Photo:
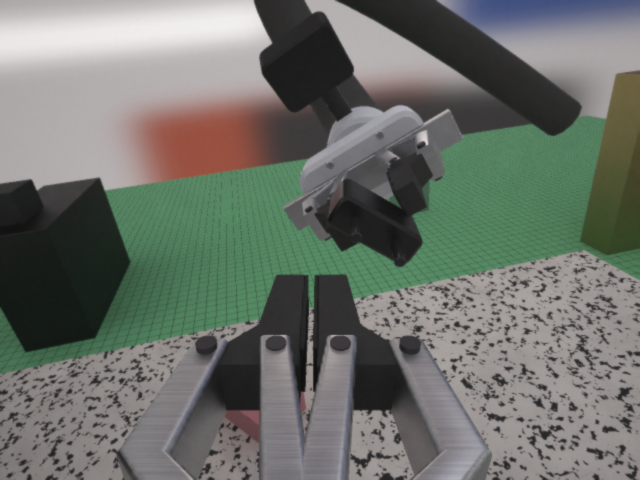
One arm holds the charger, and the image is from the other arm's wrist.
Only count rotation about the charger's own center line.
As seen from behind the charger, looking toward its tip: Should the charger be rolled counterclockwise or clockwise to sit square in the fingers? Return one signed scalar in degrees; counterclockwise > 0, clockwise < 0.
28
